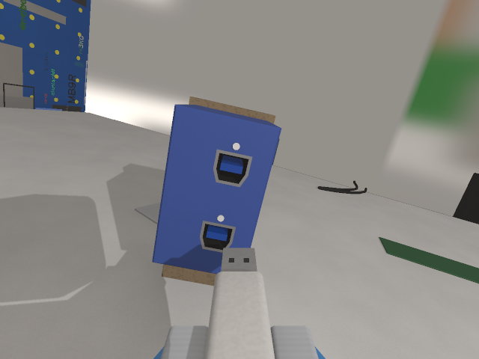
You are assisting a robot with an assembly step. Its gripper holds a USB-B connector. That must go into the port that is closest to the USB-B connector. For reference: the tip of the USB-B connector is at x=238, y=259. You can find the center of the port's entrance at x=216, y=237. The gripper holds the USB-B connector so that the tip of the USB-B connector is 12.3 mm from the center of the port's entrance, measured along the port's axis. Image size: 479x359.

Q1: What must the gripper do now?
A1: Turn the USB-B connector 12° clockwise, as seen from its tail end. Shift the USB-B connector 7 mm left and 1 mm away from the camera. Then guide it straight in.

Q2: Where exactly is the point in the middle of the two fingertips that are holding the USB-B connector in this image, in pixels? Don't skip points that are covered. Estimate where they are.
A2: x=239, y=341

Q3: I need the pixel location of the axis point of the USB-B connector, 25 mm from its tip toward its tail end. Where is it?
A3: x=239, y=345

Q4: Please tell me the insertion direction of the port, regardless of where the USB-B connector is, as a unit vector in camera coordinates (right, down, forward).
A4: [0.00, -0.28, 0.96]

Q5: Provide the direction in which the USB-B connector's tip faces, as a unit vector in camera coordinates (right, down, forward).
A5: [0.00, -0.28, 0.96]

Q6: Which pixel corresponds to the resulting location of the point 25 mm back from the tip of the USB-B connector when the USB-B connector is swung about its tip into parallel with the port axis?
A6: x=239, y=345
